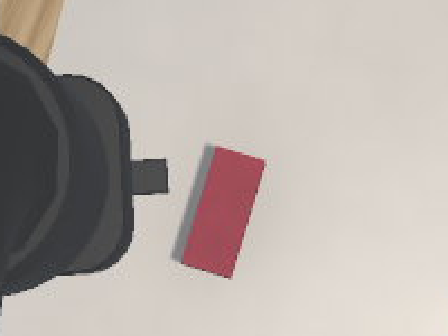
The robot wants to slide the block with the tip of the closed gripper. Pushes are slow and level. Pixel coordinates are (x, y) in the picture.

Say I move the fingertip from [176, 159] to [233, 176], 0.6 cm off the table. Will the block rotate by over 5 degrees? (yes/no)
yes
